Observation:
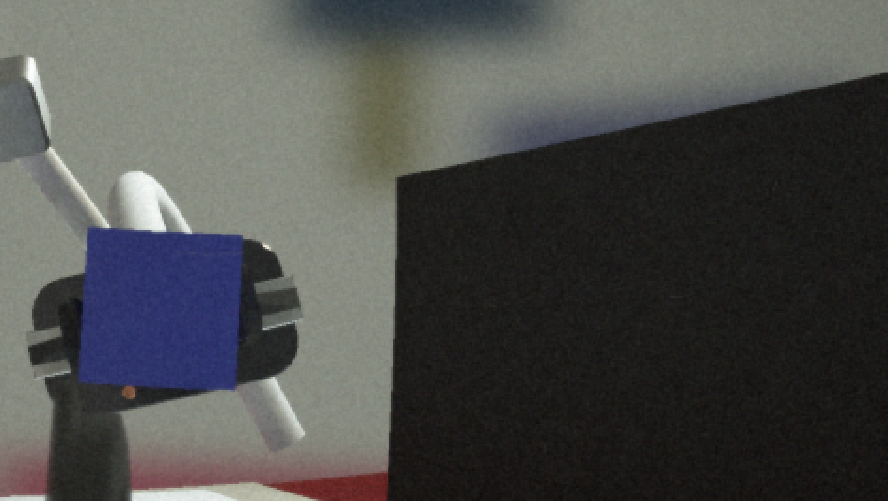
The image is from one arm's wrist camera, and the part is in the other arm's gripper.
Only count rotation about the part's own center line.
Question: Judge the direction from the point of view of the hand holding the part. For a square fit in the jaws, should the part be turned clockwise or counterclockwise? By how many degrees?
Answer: 15° clockwise

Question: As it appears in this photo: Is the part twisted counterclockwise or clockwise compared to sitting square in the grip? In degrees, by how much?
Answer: 15° clockwise
